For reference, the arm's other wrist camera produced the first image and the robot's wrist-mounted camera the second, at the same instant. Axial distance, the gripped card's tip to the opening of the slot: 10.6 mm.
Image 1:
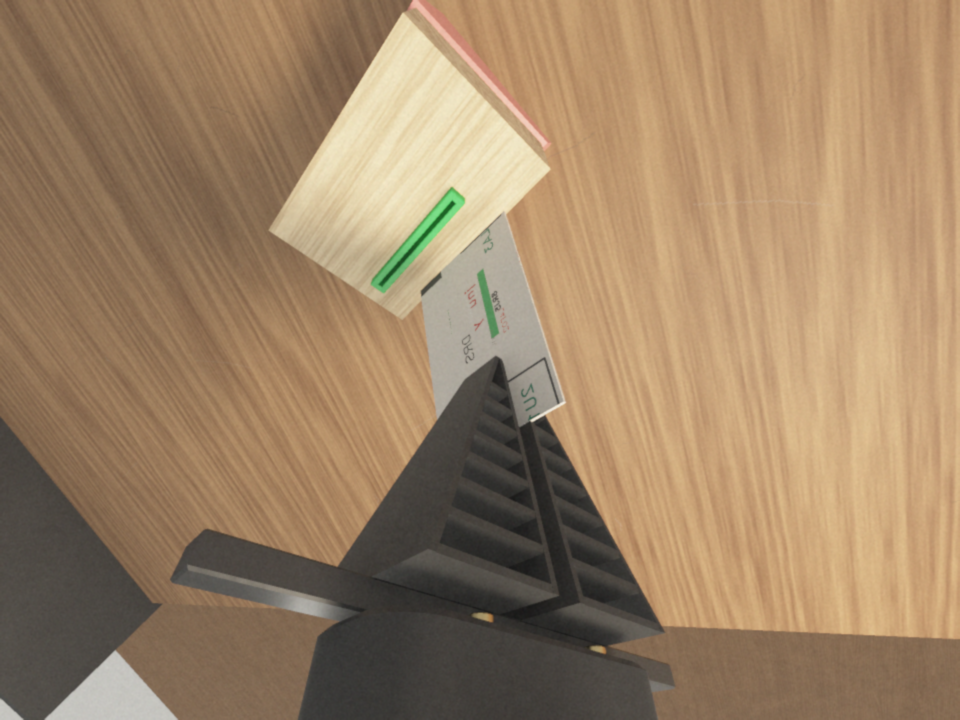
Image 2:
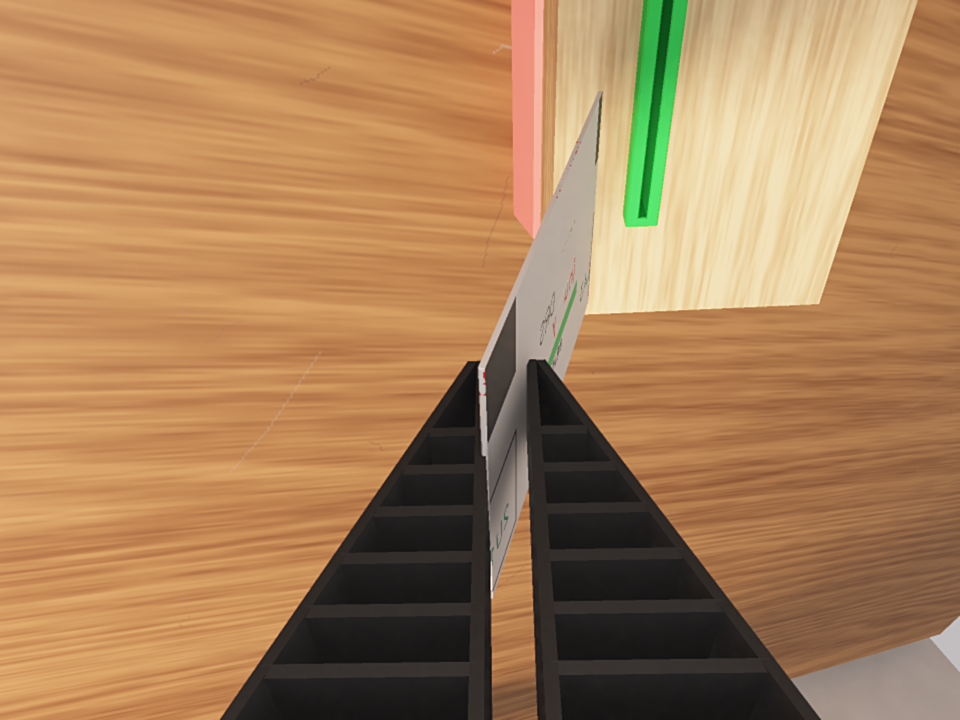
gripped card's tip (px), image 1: (459, 253)
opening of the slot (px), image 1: (414, 246)
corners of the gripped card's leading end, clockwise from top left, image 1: (422, 288), (500, 212), (502, 213), (423, 289)
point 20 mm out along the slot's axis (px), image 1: (408, 269)
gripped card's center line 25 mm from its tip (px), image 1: (468, 297)
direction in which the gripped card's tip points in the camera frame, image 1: [-0.17, -0.82, 0.54]
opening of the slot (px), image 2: (654, 115)
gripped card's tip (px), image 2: (593, 205)
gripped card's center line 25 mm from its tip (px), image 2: (569, 270)
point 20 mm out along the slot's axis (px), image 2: (671, 167)
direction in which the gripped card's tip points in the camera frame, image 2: [0.28, -0.65, 0.71]
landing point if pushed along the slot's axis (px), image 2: (587, 178)
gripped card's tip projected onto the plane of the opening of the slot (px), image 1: (460, 242)

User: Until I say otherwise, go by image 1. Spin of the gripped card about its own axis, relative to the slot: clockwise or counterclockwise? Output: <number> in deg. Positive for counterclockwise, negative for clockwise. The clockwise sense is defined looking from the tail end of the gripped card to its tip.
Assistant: 0

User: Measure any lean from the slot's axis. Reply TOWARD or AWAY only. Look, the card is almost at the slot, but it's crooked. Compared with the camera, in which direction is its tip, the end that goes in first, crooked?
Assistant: TOWARD

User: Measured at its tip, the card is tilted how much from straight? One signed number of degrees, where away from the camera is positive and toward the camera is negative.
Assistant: -13°

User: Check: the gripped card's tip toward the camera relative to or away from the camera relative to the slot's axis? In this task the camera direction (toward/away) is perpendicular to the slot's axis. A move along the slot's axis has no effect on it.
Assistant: toward

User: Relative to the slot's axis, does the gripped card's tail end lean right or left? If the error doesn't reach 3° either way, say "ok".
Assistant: right

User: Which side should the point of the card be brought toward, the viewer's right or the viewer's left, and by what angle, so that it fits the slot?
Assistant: The viewer's right, 13°

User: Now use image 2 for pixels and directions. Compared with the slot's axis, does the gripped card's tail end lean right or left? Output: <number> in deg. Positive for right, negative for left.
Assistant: -16
